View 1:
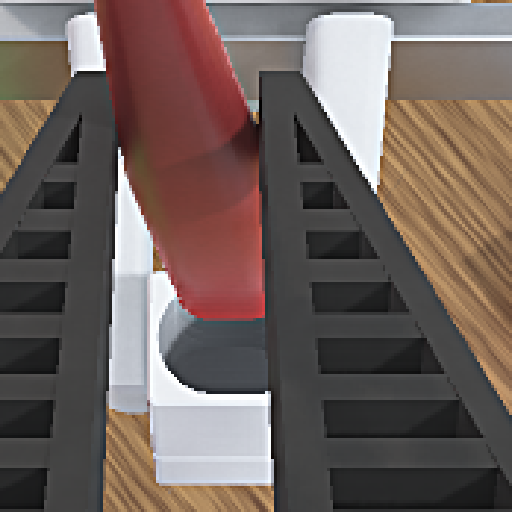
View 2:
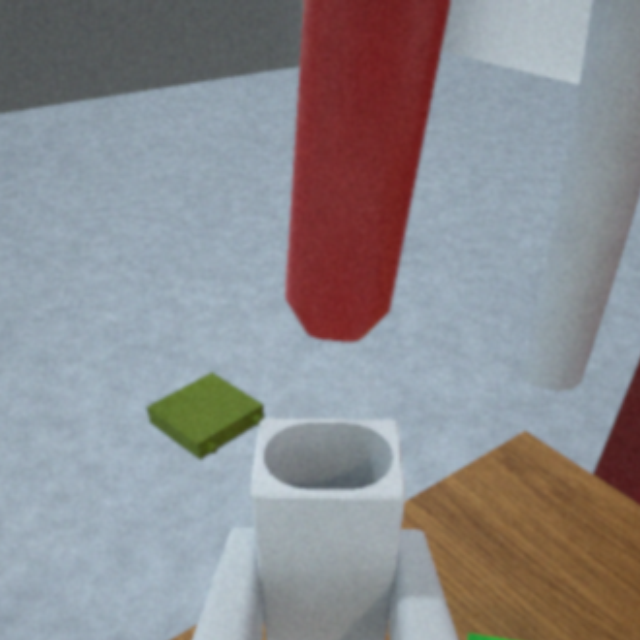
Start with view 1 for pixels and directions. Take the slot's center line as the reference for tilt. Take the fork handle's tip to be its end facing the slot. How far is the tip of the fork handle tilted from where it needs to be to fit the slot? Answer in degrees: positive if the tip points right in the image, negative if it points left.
+6°
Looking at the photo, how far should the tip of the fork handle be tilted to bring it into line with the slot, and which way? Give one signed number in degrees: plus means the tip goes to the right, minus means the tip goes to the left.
-6°
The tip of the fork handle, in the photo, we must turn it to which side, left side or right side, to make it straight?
left
